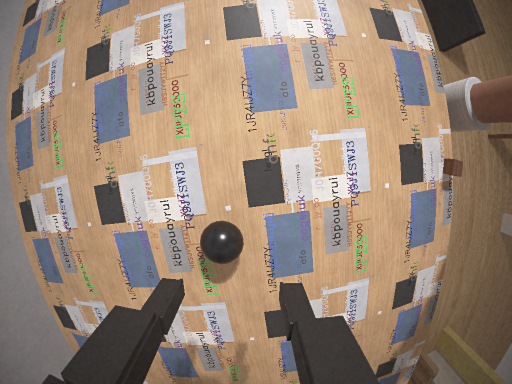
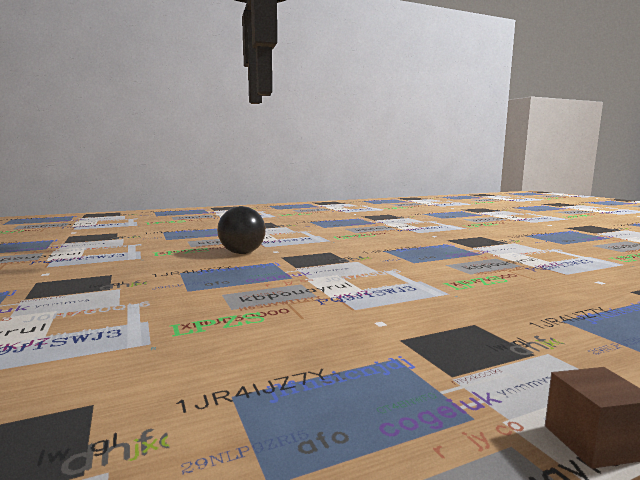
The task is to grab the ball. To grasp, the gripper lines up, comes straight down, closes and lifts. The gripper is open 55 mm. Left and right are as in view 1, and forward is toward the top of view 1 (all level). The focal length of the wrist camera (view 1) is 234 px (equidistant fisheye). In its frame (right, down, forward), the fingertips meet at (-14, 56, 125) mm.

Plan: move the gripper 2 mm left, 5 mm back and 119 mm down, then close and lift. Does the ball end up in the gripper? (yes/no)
no

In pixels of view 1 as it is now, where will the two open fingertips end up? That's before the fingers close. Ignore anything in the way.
(212, 231) and (264, 232)

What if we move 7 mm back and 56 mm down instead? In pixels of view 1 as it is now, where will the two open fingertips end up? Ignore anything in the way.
(202, 257) and (271, 259)

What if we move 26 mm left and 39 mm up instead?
(115, 321) and (229, 337)

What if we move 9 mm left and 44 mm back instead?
(180, 338) and (262, 343)

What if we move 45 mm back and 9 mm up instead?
(190, 350) and (277, 353)

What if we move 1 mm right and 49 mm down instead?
(201, 253) and (273, 255)

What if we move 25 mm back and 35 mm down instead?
(199, 290) and (272, 292)

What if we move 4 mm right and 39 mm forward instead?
(183, 224) and (288, 226)

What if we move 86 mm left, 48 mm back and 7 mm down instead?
(95, 319) and (155, 333)
